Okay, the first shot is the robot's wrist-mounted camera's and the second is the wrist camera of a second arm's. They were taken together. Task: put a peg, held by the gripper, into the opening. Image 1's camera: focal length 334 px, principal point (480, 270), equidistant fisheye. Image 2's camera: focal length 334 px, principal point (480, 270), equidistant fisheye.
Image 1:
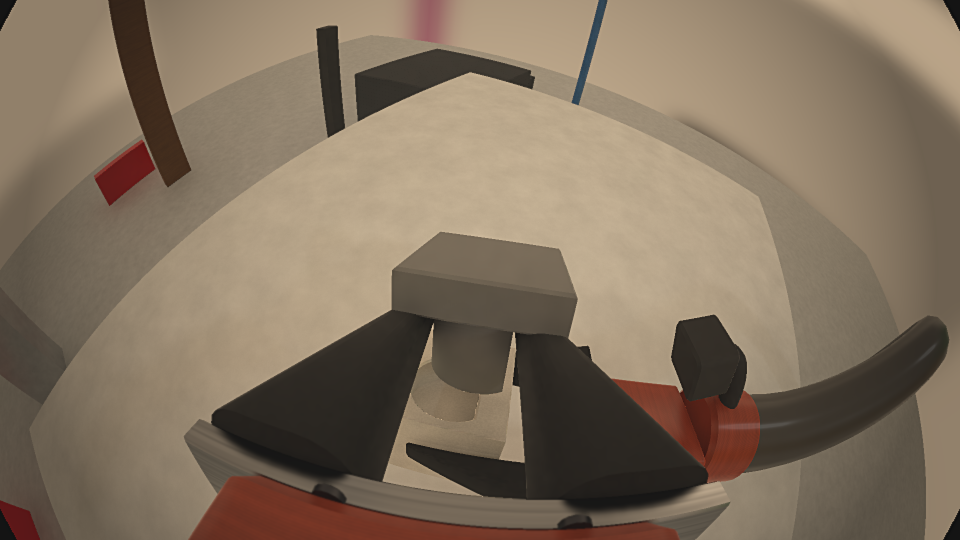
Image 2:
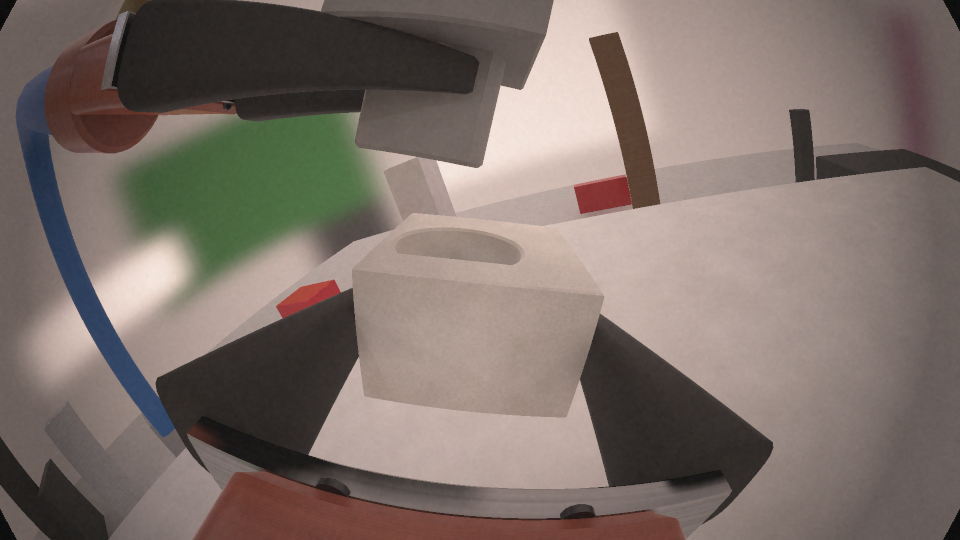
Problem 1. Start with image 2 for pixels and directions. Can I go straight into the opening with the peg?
Not yet. Tilt the peg's rear end 7 deg left and 3 deg towards the camera, pivoting on its leading end. Move the peg 14.3 mm right and 7.6 mm away from the camera. Then slide it straight in.
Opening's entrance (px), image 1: (453, 386)
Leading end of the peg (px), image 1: (478, 366)
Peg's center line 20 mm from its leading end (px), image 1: (484, 321)
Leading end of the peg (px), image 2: (417, 156)
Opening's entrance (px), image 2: (458, 244)
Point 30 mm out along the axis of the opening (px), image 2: (466, 152)
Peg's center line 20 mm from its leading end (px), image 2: (432, 89)
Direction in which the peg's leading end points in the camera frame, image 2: [-0.21, 0.93, 0.30]
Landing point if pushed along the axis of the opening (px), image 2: (413, 250)
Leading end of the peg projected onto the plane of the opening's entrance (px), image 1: (468, 411)
